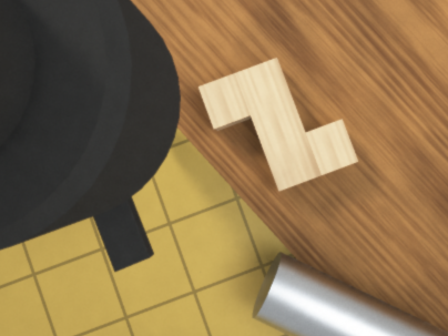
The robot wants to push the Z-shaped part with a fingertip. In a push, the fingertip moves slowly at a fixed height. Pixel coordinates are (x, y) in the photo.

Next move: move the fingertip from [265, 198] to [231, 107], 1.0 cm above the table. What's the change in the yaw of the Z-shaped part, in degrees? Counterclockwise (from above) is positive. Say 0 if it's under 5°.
-15
